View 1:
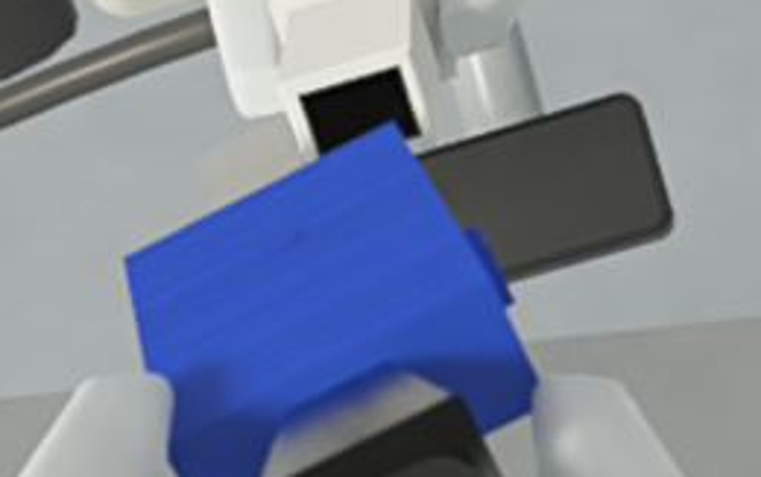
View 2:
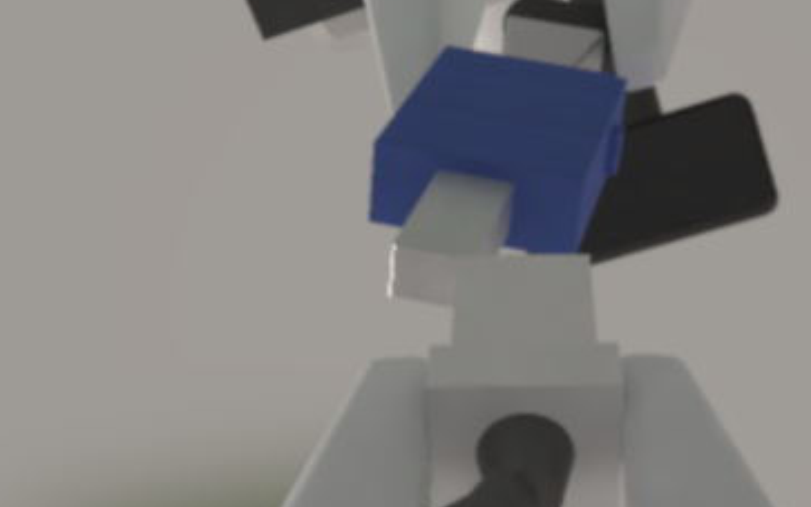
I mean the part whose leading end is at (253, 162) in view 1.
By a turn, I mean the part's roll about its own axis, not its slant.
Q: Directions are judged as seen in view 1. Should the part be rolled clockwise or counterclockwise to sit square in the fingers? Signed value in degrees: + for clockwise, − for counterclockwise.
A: +25.1

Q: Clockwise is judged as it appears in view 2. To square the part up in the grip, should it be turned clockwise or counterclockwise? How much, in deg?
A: Counterclockwise, 25.1°
